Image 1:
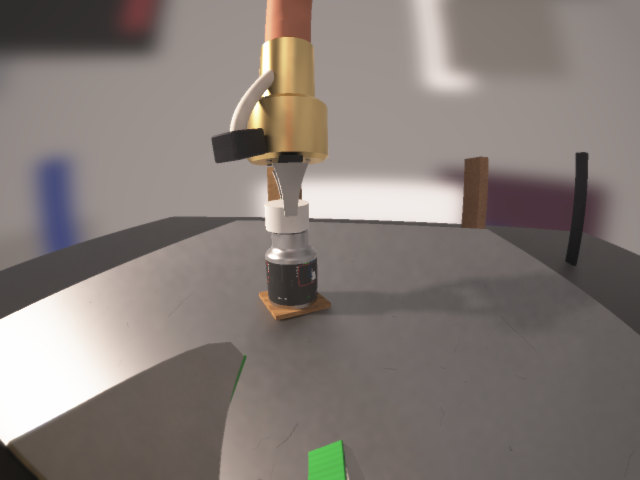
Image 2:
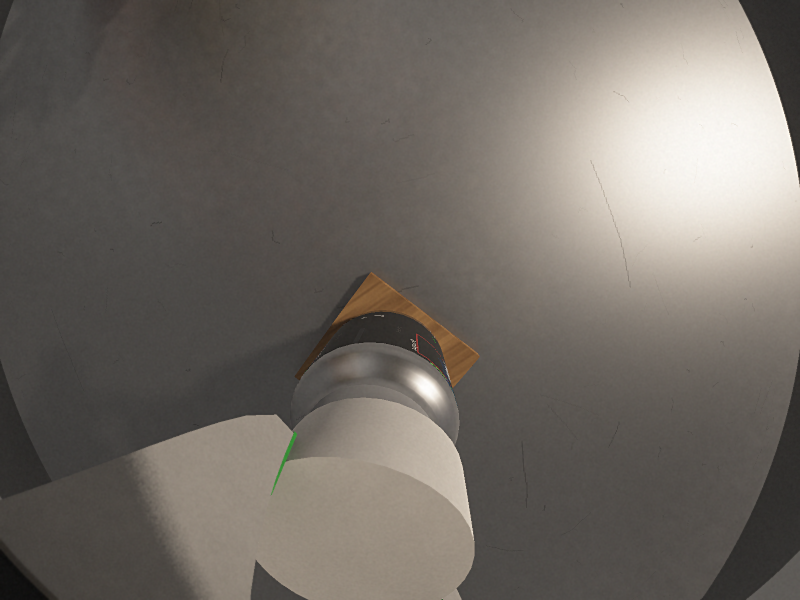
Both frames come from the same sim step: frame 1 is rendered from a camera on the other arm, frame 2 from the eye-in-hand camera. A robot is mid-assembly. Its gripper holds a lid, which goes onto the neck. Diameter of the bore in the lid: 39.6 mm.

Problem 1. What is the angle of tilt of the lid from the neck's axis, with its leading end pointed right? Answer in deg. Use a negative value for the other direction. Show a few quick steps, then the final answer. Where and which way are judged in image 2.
Leading end at (370, 479)
20 mm back along its center line: (355, 535)
If it were straight, that would be at (360, 540)
The difference has a component of 6.2 px left
At about 5.23 px/mm, that's 6.2 / 5.23 = 1.2 mm
Its rear end leans asin(1.2 / 20) = 3° that way, so its leading end points right
So: 3

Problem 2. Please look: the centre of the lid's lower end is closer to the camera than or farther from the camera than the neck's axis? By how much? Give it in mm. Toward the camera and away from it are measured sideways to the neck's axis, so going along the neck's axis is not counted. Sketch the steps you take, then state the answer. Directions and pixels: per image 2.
Image 2: leading end at (370, 479), neck at (363, 476)
Image 1: leading end at (287, 227), neck at (290, 229)
Let g be the gap along the axis, d the offset away from image 2's camera, and s the offset to the right in image 2
s ≈ 2.0 mm
In image 2 it looks 0.2 mm out along the axis: 0.64 g + 0.76 d - 0.01 s = 0.2
In image 1 it looks 2.5 mm out along the axis: 0.98 g + 0.15 d + 0.13 s = 2.5
Solving: g = 2.6 mm, d = -1.9 mm
So: closer, 1.9 mm

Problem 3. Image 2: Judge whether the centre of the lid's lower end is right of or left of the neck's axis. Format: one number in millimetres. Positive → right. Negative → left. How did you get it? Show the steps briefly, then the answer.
Leading end at (370, 479), neck at (363, 476)
Gap along the axis ≈ 2.6 mm
Pushed straight on, it lands at (371, 472)
Its miss has a component of 7.9 px right
Scale that way ≈ 4.06 px/mm
Offset = 7.9 / 4.06 = 1.9 mm
So: 1.9

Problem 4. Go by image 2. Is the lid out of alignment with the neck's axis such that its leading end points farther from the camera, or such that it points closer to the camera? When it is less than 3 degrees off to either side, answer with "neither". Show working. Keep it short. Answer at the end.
Leading end at (370, 479)
20 mm back along its center line: (355, 535)
If it were straight, that would be at (360, 540)
The difference has a component of 3.9 px closer to the camera
At about 3.07 px/mm, that's 3.9 / 3.07 = 1.3 mm
Its rear end leans asin(1.3 / 20) = 4° that way, so its leading end points farther from the camera
So: farther
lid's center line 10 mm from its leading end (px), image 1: (287, 217)
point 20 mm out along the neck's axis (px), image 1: (289, 210)
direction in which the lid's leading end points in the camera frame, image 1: [0.00, 0.95, 0.32]
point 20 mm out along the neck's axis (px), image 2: (351, 535)
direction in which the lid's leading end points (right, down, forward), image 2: [0.07, -0.10, 0.99]
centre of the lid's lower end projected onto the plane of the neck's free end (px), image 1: (287, 229)
